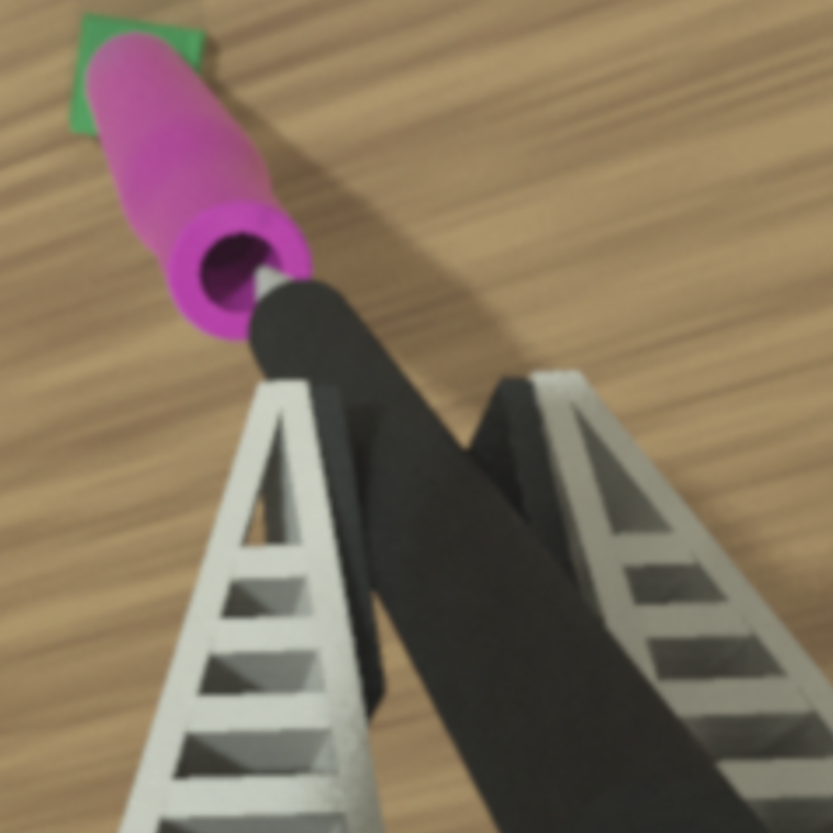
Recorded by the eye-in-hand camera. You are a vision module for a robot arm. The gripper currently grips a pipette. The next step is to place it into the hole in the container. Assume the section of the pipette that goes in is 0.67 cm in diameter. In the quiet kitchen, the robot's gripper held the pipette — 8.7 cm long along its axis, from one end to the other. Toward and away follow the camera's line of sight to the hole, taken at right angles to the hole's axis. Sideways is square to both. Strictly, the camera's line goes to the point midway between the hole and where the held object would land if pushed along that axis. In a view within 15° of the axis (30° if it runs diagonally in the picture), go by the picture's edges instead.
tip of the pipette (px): (264, 274)
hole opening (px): (240, 272)
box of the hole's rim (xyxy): [198, 231, 282, 313]
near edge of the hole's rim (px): (220, 237)
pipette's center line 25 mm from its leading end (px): (320, 361)
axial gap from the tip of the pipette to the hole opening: 2.9 mm
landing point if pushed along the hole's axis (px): (259, 266)
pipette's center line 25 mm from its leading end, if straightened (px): (318, 363)
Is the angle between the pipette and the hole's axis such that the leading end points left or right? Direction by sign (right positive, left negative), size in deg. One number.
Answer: 0
